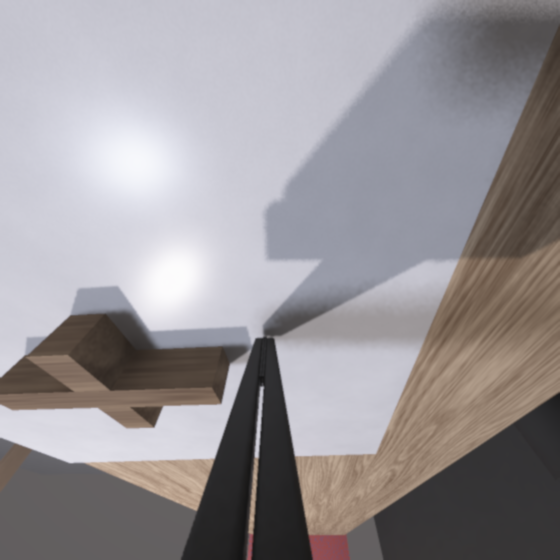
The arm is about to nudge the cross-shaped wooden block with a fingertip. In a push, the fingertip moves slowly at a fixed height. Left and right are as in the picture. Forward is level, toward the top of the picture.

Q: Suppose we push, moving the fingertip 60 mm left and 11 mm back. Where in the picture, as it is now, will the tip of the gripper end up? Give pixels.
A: (168, 352)

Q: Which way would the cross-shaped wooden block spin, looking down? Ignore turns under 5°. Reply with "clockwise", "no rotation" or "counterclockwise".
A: no rotation

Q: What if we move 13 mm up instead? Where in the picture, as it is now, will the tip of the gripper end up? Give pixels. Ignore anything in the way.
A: (263, 362)

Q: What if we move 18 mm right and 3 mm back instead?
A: (295, 345)

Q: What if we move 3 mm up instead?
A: (265, 345)

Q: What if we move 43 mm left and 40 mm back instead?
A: (206, 376)

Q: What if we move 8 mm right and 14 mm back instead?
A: (279, 355)
